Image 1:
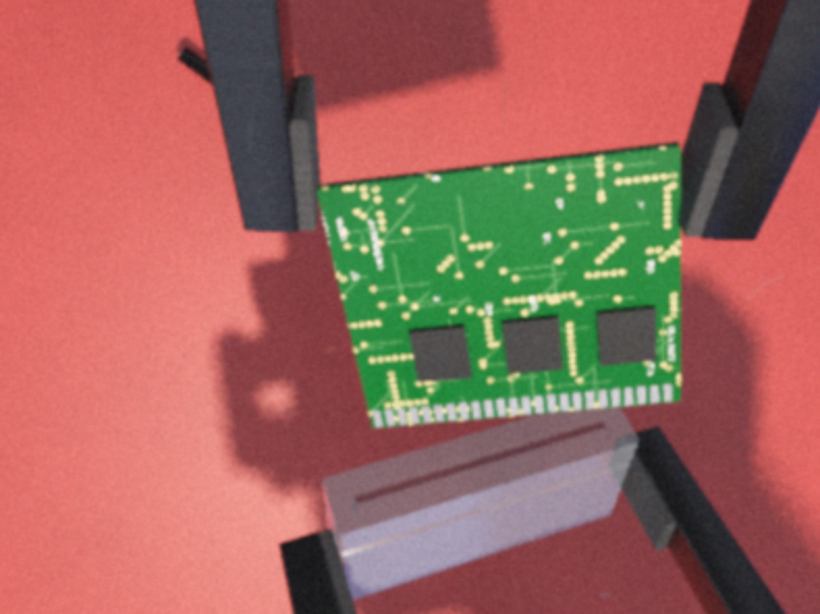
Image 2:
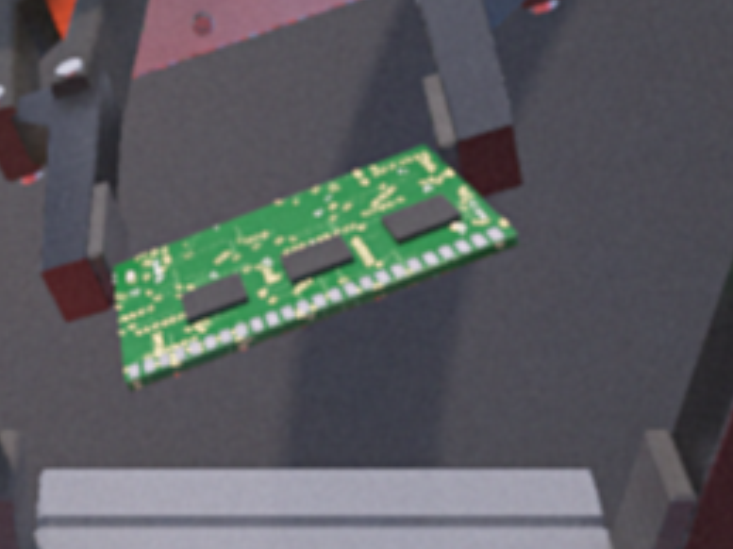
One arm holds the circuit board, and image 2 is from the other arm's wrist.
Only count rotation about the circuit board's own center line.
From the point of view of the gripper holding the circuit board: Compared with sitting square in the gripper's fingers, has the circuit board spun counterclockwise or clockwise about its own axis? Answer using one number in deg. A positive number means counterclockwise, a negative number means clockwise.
-1

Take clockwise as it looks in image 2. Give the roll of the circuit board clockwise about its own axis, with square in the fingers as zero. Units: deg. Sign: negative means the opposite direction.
-1

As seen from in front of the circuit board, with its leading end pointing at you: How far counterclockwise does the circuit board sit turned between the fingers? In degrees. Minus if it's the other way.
1

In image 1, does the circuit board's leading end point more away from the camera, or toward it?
away
